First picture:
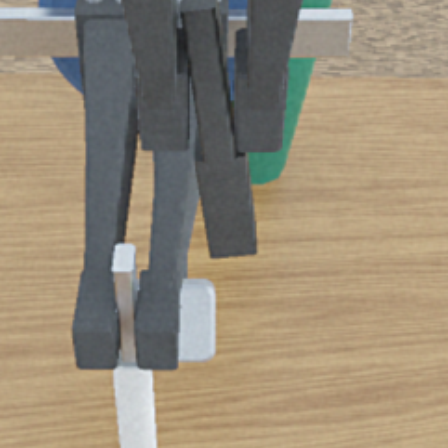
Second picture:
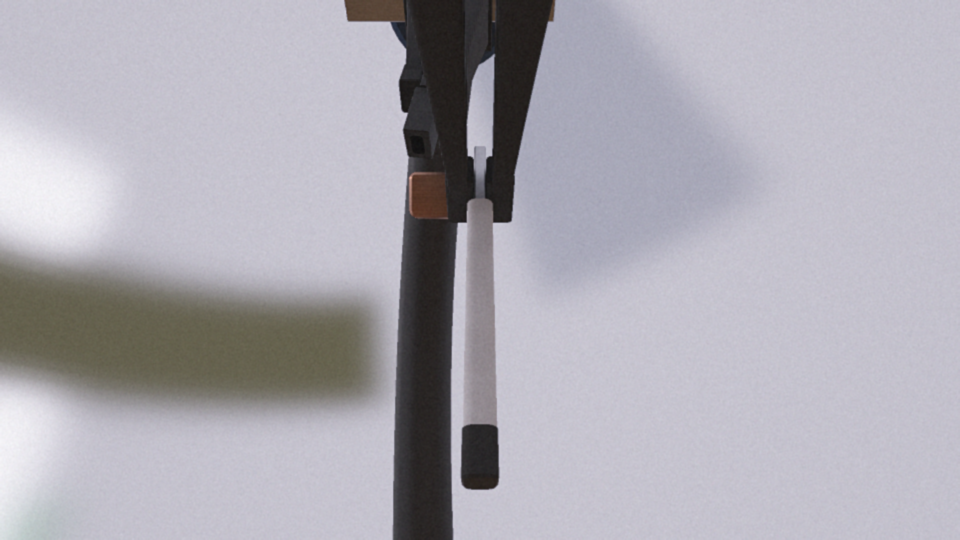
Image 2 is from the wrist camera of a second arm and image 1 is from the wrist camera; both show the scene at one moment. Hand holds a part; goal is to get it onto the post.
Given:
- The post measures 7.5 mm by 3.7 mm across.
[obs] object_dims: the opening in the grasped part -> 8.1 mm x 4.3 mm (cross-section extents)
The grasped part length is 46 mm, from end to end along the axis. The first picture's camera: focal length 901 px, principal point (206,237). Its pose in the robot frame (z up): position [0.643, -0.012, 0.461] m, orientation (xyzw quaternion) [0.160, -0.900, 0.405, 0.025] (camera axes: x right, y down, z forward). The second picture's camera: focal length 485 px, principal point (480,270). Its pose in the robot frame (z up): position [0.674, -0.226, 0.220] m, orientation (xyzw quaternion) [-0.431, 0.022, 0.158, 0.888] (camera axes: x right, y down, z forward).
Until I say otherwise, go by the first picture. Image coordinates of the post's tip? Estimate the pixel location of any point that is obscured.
(123,257)

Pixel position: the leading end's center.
(233,238)

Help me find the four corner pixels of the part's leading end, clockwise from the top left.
(210,222), (255,218), (258,255), (209,260)

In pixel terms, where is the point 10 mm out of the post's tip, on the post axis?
(120,215)

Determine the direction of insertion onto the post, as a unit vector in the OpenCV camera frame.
[0.00, 0.77, 0.64]

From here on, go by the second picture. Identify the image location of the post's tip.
(479,155)

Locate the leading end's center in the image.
(417,145)

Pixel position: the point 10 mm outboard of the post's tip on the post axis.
(479,135)

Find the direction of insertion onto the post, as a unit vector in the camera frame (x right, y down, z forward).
[0.00, 0.80, -0.60]

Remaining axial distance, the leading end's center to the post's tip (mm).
4 mm

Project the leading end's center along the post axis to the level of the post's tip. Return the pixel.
(416,153)

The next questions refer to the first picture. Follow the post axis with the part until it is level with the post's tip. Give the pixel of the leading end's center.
(233,255)

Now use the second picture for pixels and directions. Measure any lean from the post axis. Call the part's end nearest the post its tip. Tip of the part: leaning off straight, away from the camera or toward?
Away

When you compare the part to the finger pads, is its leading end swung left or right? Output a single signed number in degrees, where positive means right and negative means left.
-8

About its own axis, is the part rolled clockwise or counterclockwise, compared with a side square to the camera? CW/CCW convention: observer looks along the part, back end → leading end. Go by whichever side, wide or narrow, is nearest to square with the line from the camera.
clockwise

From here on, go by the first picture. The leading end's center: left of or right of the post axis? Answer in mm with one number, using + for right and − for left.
20

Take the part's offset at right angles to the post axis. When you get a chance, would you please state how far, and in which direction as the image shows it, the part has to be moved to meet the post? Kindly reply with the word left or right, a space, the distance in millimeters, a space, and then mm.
left 20 mm
